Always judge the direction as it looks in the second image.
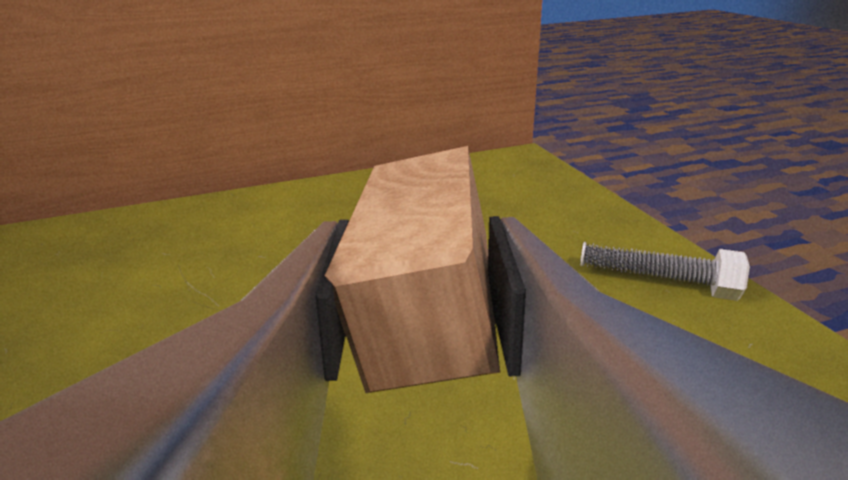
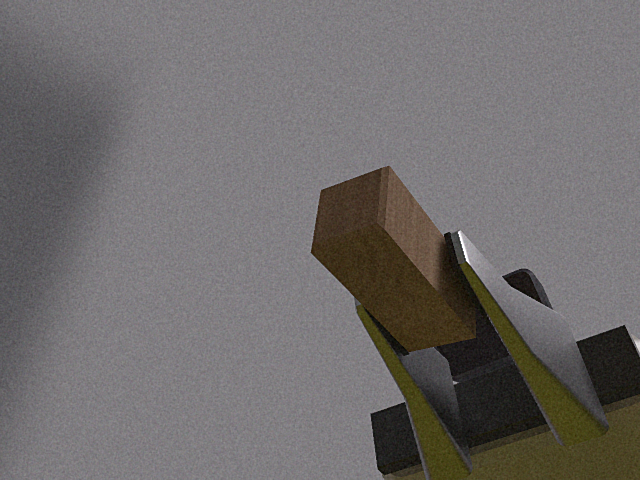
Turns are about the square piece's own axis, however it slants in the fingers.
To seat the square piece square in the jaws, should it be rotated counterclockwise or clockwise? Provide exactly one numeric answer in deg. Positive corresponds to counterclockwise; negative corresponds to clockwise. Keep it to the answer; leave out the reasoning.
12
